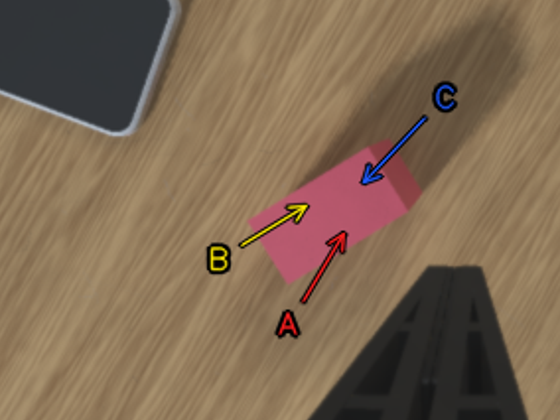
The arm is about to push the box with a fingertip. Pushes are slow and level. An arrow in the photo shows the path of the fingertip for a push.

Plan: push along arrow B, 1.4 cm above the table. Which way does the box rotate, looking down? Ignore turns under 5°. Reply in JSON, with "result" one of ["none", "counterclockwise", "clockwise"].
{"result": "clockwise"}
